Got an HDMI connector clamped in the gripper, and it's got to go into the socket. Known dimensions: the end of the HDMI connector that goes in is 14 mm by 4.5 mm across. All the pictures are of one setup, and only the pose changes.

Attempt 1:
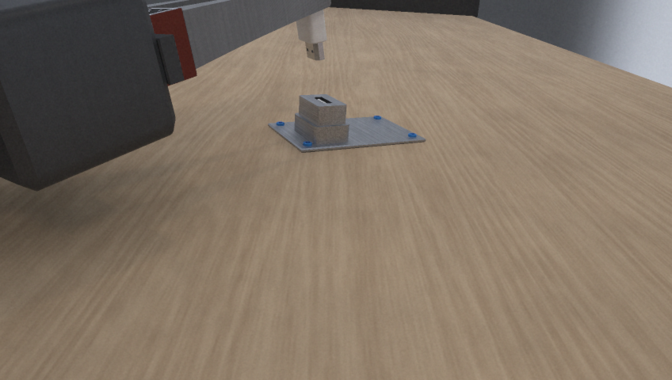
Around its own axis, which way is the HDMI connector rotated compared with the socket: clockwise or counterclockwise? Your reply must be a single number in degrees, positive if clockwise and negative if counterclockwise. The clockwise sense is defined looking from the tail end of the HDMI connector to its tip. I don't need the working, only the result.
0

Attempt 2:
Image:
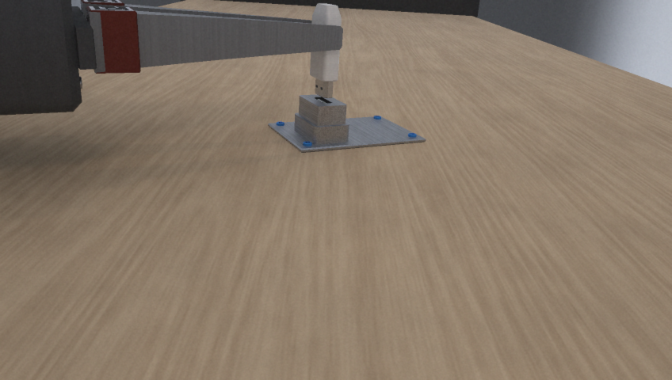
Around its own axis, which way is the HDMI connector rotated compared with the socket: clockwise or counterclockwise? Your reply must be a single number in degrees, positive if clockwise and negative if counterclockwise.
0

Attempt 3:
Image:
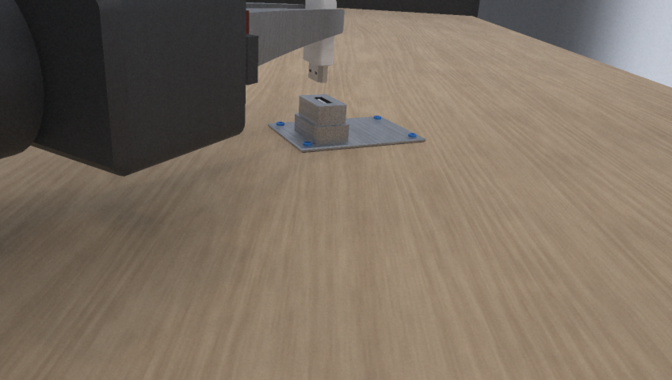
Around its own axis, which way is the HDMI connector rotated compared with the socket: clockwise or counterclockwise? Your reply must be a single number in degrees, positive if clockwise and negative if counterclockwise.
-5

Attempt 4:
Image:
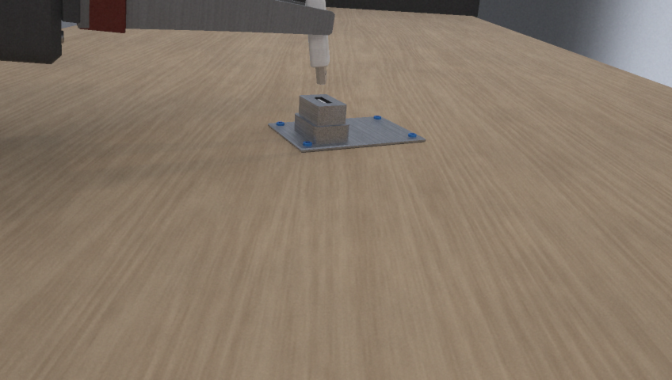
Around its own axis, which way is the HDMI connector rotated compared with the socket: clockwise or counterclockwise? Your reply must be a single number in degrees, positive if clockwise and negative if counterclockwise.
28

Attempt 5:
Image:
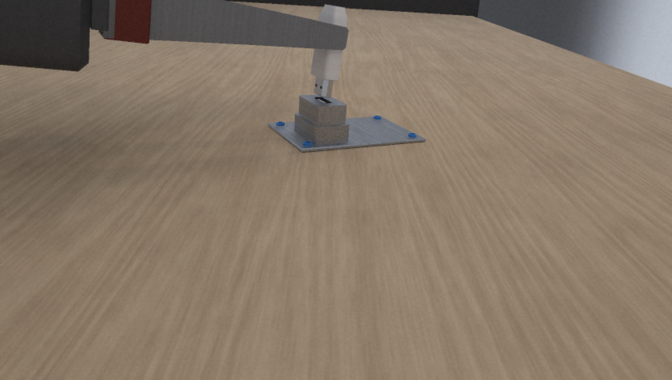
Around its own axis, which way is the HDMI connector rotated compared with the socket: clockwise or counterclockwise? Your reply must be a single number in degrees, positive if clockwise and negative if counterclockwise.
0

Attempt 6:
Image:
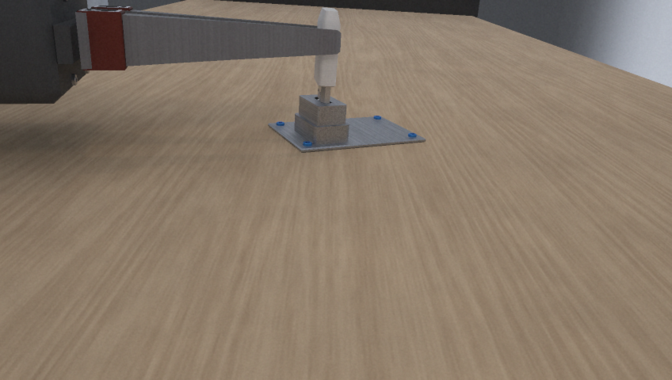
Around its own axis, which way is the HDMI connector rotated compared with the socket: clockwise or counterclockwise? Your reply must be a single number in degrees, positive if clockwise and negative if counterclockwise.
16

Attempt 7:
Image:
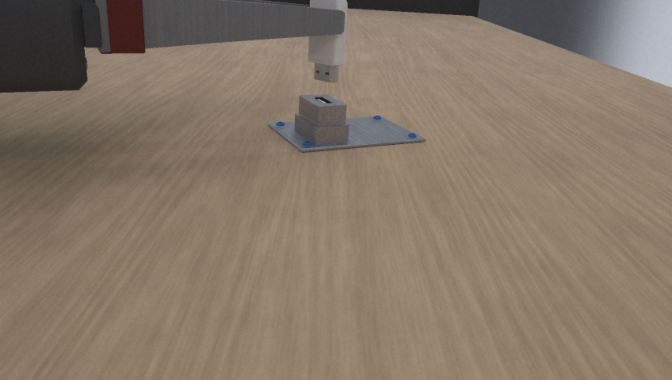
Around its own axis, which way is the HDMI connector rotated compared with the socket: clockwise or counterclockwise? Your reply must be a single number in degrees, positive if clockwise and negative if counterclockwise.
-28

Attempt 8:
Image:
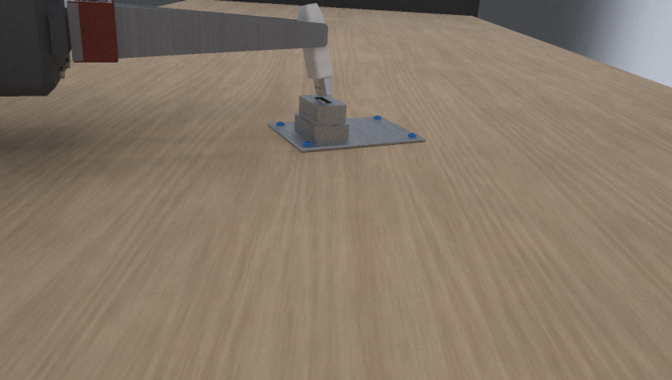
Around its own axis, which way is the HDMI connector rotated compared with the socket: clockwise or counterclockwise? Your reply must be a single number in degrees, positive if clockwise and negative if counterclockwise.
5
